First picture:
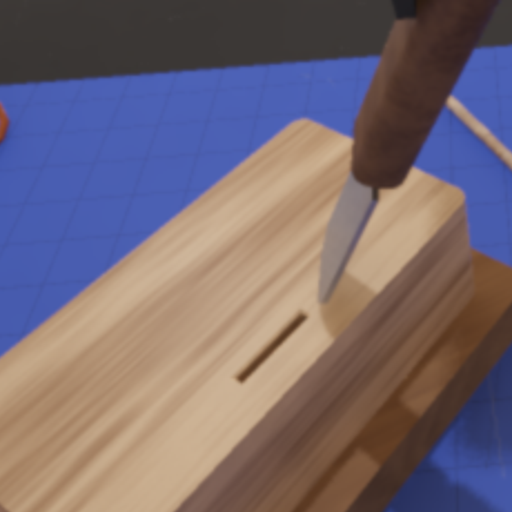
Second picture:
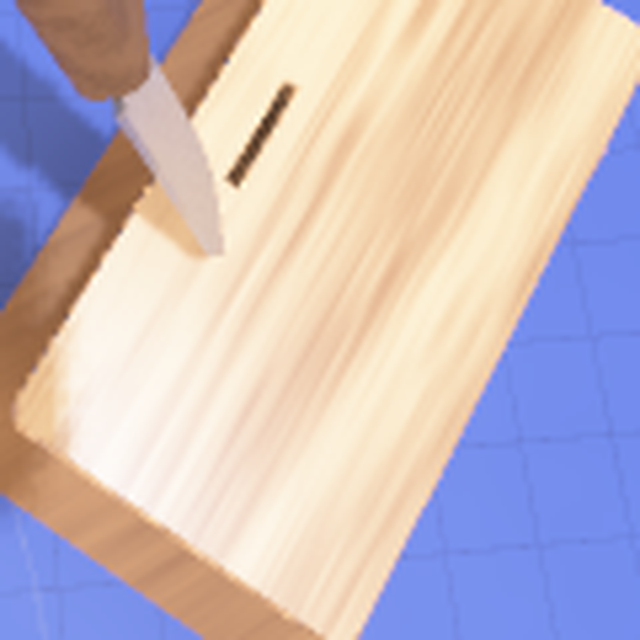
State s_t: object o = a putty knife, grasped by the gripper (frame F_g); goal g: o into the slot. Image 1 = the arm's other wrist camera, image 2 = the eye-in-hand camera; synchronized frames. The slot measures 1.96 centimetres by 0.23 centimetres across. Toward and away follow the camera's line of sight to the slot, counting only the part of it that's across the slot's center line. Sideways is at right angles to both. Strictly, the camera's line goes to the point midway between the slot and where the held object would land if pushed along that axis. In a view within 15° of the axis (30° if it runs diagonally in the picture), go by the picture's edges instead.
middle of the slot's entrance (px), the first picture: (272, 345)
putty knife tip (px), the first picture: (320, 277)
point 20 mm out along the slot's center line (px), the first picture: (253, 284)
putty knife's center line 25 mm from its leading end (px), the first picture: (343, 228)
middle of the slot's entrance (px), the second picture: (262, 132)
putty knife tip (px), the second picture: (218, 218)
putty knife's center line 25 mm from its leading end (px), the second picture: (176, 151)
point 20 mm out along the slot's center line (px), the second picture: (288, 105)
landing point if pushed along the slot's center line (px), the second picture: (213, 222)
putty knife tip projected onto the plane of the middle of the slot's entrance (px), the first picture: (323, 289)
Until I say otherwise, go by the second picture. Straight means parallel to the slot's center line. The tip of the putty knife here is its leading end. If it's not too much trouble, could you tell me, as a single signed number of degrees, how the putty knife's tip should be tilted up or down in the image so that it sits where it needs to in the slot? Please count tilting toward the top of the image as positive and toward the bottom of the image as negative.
+14°
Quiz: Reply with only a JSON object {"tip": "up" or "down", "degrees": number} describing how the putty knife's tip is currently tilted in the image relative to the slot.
{"tip": "down", "degrees": 14}
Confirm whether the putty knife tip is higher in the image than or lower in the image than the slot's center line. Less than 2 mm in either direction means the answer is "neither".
lower
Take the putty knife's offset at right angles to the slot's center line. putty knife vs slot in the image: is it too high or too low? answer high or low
low
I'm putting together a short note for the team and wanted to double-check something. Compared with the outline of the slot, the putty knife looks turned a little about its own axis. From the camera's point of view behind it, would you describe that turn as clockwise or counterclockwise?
Counterclockwise
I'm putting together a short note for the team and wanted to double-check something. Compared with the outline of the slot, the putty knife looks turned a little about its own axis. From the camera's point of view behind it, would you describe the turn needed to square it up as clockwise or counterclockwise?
Clockwise
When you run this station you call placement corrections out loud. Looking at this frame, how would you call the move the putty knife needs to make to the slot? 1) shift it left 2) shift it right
2
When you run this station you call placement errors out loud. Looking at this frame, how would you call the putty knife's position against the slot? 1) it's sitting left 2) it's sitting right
1
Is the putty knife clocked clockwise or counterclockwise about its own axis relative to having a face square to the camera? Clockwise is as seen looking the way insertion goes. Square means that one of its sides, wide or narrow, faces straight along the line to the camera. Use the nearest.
clockwise
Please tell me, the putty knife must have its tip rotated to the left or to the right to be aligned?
To the left.
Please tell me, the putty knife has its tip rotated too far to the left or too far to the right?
Too far to the right.
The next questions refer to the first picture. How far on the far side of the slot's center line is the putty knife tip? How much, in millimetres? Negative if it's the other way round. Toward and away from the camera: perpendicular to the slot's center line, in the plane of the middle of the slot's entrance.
10.0
